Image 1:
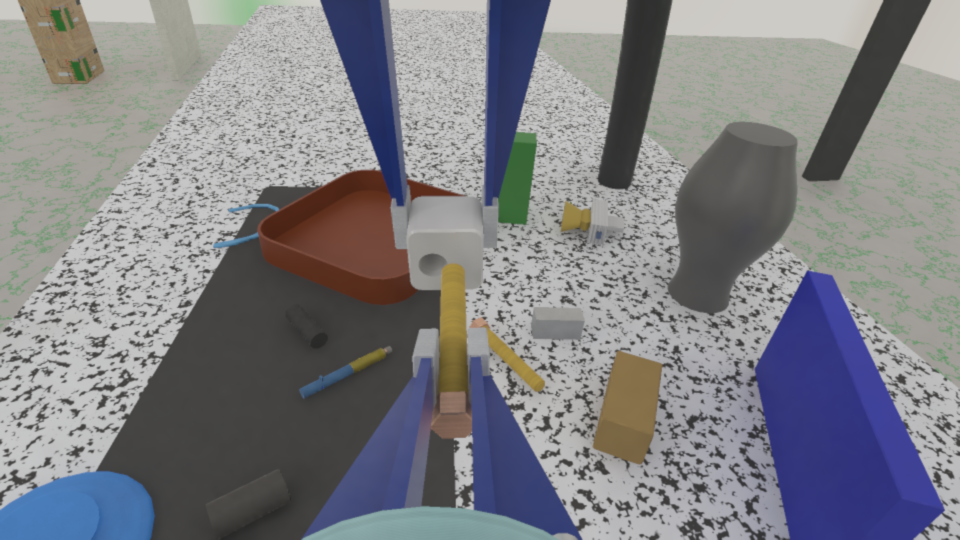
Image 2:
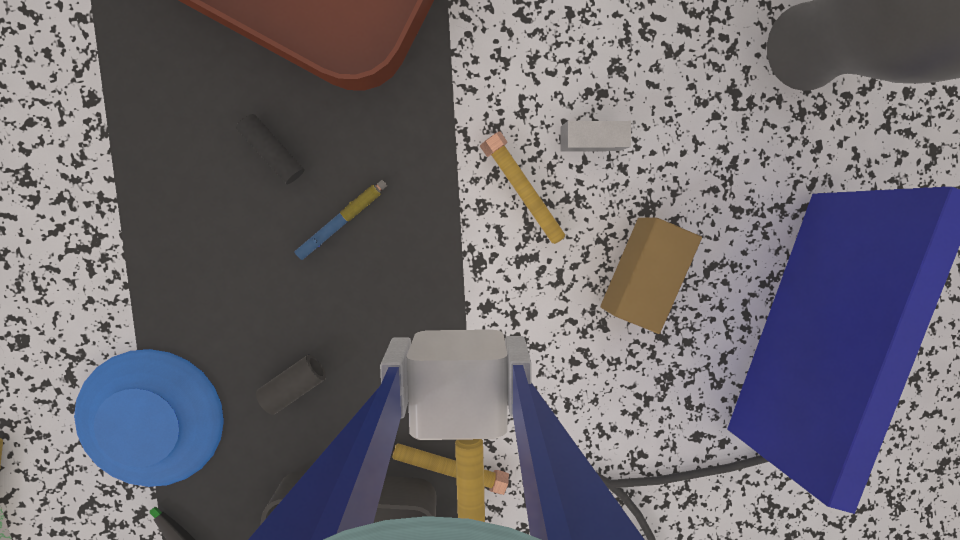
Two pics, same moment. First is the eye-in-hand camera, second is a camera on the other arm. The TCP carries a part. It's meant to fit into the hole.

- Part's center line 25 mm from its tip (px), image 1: [453, 312]
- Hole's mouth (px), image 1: [433, 265]
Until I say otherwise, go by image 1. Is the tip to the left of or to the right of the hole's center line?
Right
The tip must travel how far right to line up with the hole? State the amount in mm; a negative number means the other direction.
-8.7
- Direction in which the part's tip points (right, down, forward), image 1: [-0.04, -0.63, 0.77]
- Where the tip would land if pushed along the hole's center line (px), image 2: [468, 419]
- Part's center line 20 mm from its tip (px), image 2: [470, 490]
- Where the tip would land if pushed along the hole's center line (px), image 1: [453, 259]
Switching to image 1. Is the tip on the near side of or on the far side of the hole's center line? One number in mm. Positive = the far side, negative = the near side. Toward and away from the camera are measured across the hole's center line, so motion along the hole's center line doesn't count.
-3.6
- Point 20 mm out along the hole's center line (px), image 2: [445, 467]
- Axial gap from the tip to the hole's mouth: 7.6 mm
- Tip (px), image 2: [469, 439]
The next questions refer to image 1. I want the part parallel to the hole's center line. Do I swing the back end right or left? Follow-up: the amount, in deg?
1° left
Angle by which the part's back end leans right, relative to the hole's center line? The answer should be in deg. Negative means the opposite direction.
1
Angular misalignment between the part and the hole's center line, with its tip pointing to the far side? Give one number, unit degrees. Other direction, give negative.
0
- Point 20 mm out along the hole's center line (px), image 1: [430, 295]
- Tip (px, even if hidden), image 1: [453, 270]
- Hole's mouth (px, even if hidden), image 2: [443, 415]
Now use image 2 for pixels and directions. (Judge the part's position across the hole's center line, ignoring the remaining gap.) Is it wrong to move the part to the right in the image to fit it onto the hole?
Yes
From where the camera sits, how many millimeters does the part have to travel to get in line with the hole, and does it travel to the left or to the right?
8.8 mm, to the left
